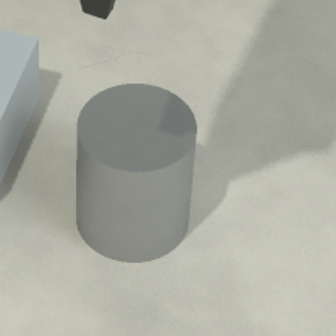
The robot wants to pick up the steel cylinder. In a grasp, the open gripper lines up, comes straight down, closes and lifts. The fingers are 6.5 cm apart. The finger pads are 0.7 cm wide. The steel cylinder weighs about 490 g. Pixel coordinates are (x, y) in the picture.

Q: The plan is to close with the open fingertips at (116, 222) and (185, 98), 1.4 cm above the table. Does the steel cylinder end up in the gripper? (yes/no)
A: no
